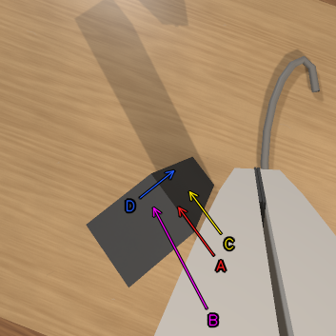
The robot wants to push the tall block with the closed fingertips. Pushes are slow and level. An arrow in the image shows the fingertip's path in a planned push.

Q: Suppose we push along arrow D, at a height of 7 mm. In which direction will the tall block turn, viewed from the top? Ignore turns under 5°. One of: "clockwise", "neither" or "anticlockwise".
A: clockwise
